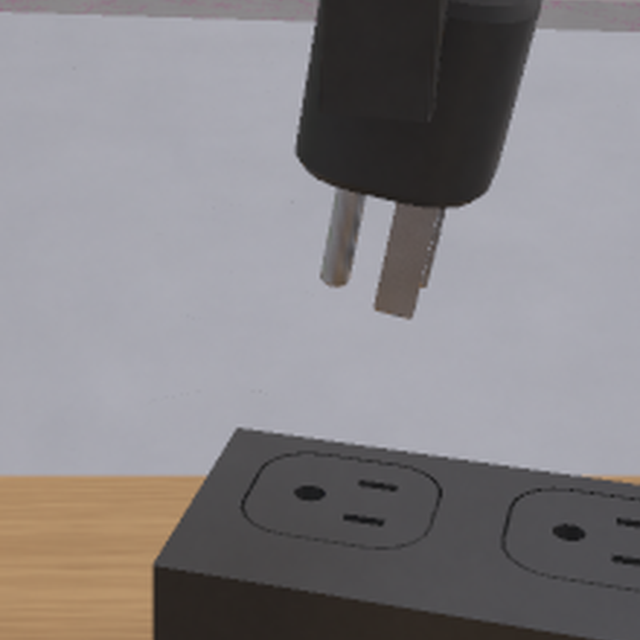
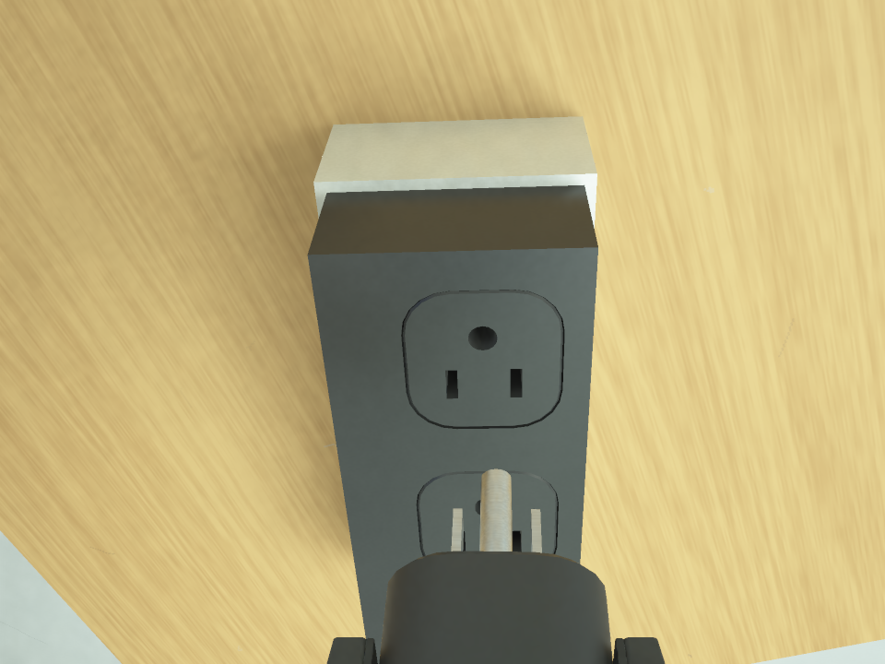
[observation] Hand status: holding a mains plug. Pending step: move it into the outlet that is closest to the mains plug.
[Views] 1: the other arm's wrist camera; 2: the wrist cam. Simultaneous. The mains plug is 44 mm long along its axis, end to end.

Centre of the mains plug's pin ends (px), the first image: (369, 290)
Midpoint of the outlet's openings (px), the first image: (342, 498)
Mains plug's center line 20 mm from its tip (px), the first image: (397, 158)
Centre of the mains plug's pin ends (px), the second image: (496, 499)
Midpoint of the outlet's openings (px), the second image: (483, 363)
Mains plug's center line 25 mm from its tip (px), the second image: (495, 641)
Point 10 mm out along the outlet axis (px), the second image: (483, 395)
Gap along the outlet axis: 35.7 mm
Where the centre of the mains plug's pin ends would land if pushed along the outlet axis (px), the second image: (493, 367)
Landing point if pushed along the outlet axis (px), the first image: (350, 493)

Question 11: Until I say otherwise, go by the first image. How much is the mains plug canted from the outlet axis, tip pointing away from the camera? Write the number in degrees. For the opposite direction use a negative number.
+2

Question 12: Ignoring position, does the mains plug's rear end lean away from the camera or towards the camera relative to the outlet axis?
Towards

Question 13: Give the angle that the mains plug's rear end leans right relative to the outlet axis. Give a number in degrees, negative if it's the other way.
+7

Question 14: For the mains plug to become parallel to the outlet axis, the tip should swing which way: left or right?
Right

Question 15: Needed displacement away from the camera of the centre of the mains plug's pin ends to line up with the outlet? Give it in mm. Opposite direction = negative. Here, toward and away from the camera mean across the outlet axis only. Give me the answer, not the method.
-1.8

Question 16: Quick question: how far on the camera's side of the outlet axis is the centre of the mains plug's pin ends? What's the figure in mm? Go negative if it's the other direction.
-1.8

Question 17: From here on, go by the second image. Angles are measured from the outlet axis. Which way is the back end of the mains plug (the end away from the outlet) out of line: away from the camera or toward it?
Away from the camera
